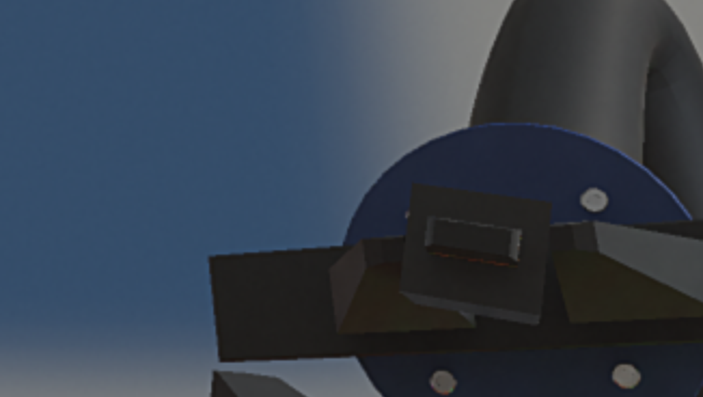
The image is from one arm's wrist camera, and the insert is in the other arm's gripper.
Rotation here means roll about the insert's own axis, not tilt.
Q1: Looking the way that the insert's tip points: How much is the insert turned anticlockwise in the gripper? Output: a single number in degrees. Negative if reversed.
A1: 13.9
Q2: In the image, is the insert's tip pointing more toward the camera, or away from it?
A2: toward
